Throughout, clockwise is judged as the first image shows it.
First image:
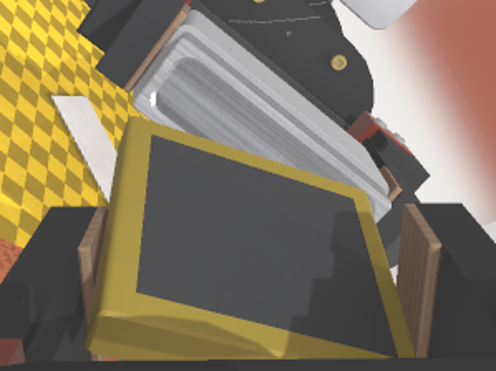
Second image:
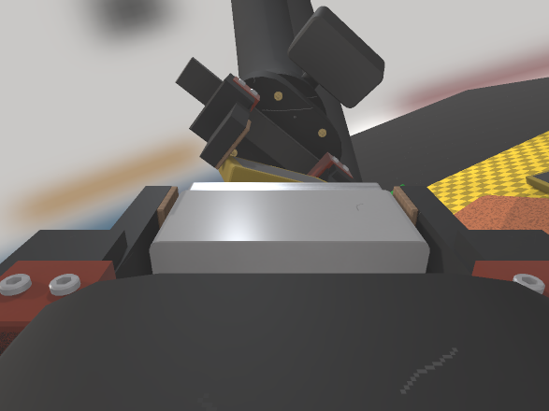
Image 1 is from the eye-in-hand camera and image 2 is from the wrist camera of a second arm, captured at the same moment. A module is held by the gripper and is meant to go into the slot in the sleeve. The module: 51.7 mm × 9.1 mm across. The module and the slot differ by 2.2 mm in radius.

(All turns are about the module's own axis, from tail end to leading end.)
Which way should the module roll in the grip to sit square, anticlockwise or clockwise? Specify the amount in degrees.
anticlockwise, 23 deg
